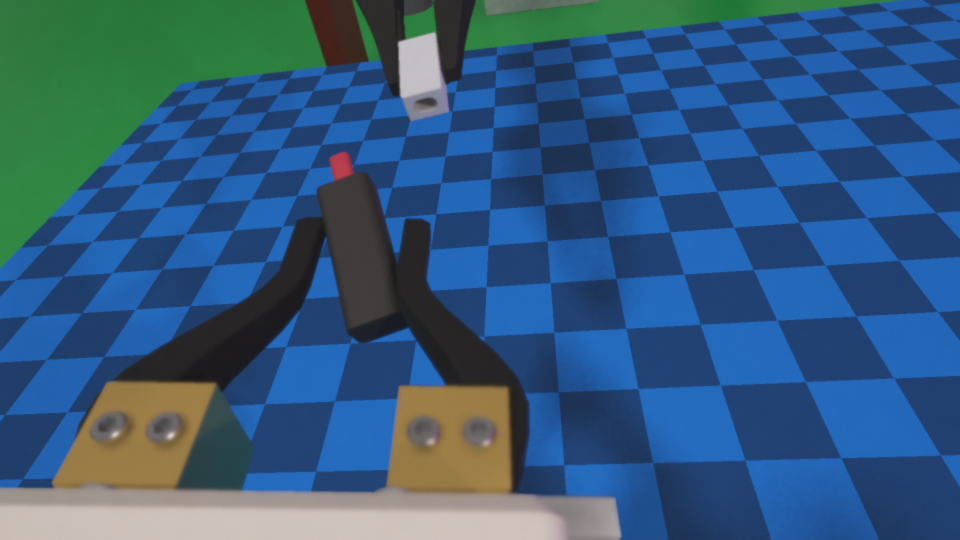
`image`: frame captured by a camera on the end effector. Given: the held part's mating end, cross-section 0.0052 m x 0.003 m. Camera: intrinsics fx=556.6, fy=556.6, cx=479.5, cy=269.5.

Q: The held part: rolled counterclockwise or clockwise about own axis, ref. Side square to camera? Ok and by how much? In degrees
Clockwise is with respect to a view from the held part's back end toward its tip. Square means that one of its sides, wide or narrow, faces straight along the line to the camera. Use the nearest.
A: 14 degrees counterclockwise

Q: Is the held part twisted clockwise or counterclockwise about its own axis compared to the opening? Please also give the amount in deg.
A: 0 degrees

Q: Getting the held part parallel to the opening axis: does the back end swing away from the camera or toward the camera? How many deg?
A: 9 degrees toward

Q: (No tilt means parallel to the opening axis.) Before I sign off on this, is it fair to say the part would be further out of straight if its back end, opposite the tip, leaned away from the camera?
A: Yes

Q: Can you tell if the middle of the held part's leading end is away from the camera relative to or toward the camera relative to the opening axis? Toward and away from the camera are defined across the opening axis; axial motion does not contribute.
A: Away

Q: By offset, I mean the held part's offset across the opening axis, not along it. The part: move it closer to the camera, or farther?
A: Closer

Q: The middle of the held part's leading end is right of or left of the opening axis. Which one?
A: Left

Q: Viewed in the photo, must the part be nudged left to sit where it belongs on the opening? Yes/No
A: No

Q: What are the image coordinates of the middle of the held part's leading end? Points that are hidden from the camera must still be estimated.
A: (339, 157)

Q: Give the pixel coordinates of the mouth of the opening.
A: (425, 105)

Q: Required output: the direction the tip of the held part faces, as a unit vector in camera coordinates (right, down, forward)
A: [-0.30, -0.85, 0.43]

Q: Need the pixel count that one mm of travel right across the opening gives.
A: 4.2

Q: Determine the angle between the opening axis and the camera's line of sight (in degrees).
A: 36

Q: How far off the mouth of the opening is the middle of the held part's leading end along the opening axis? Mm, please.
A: 3 mm

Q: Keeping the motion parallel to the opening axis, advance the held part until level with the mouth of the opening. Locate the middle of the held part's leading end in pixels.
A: (339, 149)
